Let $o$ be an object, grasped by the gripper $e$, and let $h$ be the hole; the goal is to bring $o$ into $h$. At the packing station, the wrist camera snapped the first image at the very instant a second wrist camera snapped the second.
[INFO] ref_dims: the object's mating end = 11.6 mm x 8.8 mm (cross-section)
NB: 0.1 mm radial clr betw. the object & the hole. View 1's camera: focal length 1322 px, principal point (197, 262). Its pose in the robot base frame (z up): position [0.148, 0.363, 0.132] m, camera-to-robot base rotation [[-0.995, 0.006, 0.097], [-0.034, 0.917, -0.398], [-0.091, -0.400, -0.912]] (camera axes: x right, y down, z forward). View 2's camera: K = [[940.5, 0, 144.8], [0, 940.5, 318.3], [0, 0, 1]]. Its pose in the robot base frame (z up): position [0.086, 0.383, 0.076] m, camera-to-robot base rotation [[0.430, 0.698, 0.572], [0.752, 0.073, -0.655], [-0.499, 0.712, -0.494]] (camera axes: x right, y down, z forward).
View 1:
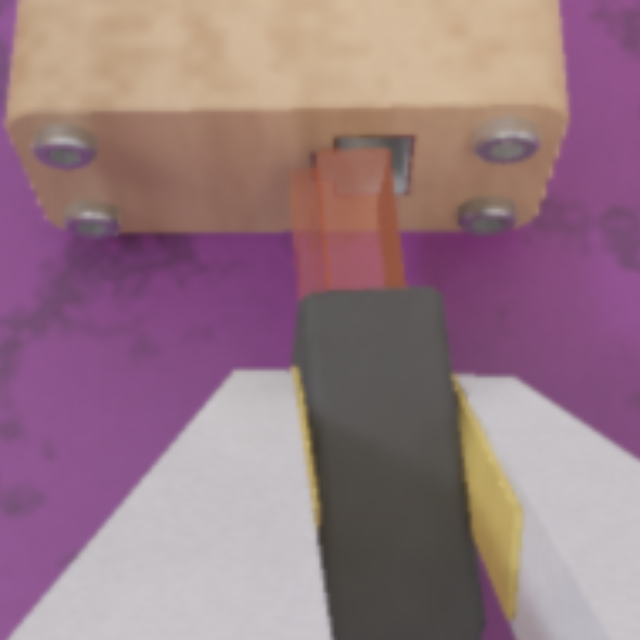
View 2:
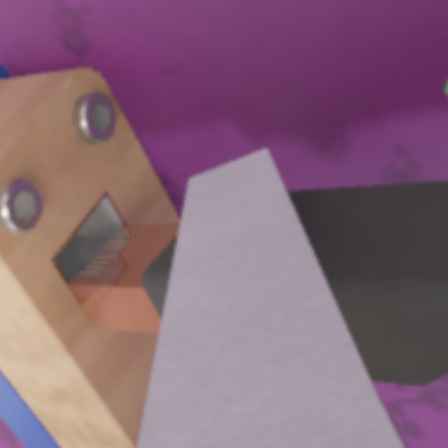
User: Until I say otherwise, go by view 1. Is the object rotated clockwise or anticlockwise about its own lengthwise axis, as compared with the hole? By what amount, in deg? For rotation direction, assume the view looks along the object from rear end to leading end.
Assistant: Clockwise, 4 deg
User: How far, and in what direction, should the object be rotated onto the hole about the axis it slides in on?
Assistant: 4 degrees counterclockwise
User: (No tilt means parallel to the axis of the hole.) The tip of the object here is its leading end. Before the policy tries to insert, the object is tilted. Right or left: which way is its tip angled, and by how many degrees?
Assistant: Left, 5 degrees
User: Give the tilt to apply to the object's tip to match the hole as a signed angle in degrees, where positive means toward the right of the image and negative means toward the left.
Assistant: +5°
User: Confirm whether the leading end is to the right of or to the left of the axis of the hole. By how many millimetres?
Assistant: Left, 2.4 mm
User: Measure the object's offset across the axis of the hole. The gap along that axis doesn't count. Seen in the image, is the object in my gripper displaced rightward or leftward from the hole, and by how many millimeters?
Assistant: Leftward, 2.4 mm
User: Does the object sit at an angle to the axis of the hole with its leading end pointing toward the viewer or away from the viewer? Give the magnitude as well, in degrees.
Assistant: Away, 2 deg
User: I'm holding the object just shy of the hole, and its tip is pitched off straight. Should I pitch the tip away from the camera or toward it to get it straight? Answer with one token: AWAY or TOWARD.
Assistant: TOWARD
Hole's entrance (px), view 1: (372, 166)
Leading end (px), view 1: (347, 179)
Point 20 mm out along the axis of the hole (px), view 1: (376, 359)
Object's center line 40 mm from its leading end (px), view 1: (391, 598)
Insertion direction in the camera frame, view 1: [0.03, -0.92, 0.40]
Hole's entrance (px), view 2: (93, 248)
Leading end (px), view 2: (108, 275)
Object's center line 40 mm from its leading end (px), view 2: (401, 281)
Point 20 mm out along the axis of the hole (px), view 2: (225, 252)
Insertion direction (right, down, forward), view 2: [-0.75, -0.07, 0.66]
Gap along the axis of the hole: 2.4 mm
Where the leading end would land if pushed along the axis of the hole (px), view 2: (93, 275)
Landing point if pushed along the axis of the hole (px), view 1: (347, 156)
